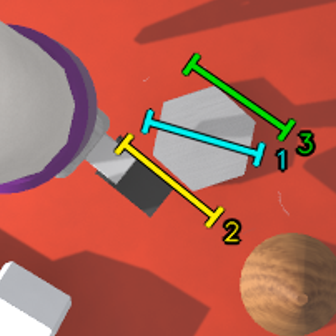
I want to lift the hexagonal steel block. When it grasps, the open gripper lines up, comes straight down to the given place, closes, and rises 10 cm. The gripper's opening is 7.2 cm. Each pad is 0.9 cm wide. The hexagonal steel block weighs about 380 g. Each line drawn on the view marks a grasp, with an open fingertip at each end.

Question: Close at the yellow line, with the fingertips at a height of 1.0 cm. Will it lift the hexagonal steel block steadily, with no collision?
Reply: No.
